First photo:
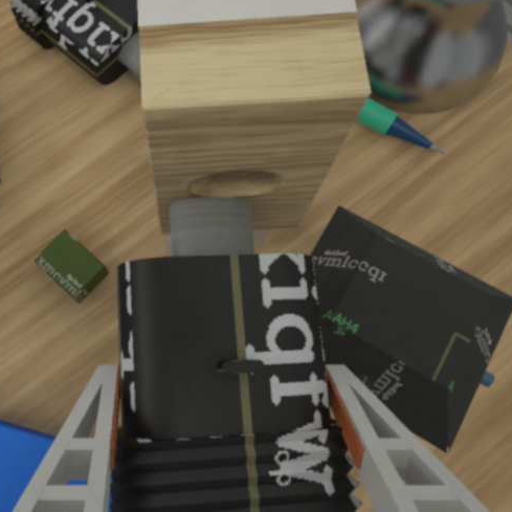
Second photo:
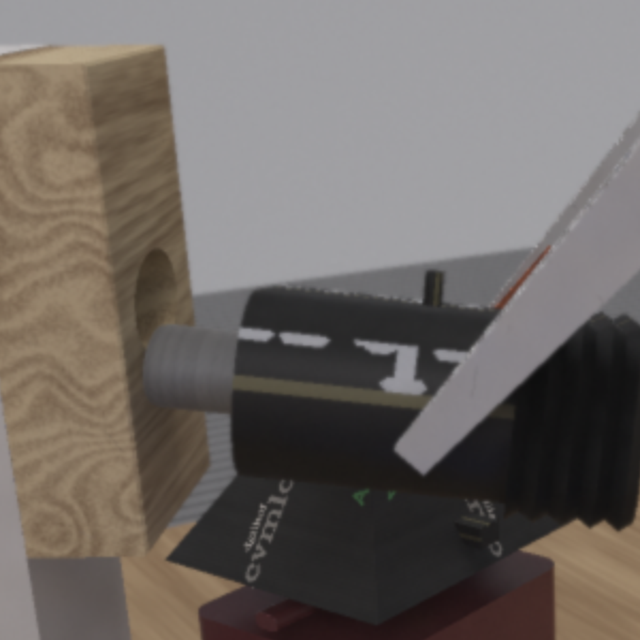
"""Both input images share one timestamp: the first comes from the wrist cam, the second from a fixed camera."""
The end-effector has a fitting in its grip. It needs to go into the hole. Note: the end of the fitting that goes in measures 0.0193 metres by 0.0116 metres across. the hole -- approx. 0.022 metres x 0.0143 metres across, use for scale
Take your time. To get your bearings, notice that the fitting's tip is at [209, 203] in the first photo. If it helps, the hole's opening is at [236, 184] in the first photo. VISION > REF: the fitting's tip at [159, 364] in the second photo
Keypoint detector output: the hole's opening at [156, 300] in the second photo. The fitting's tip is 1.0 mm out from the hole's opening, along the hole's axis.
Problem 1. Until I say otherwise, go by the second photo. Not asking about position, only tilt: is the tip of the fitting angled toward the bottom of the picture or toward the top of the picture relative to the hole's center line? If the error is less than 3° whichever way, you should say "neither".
up
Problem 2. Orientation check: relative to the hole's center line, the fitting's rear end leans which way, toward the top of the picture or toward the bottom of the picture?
down
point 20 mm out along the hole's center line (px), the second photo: [298, 298]
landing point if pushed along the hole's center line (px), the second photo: [152, 365]
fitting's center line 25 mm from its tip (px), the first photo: [217, 310]
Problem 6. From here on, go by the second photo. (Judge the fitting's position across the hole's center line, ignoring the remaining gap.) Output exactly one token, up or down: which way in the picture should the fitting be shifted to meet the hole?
up
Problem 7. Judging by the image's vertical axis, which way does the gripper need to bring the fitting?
Up
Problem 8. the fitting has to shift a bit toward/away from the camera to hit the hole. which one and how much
away, 3.7 mm
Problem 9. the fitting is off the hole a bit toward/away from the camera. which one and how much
toward, 3.7 mm
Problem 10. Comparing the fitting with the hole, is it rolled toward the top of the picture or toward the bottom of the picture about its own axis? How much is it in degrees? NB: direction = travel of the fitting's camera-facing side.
11° up
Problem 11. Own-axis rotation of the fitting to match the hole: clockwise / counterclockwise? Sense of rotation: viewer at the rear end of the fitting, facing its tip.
counterclockwise
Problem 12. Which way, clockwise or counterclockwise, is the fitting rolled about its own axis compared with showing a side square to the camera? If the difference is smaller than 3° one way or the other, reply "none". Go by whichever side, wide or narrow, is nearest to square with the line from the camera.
counterclockwise
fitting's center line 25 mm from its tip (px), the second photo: [339, 384]
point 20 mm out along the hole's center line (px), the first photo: [244, 271]
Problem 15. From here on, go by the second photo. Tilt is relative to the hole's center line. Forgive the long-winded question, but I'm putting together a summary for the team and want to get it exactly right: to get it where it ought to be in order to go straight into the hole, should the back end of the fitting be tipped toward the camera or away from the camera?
Toward
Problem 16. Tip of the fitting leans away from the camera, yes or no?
No
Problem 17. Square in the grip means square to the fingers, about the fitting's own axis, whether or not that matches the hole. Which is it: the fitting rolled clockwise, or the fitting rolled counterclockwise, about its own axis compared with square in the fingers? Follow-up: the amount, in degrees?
7° clockwise
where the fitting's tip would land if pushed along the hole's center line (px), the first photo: [209, 199]
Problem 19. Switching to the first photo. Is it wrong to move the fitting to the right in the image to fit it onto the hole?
No
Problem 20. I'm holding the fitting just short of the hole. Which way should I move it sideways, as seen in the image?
Right.
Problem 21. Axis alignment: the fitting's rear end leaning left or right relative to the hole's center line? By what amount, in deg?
0°
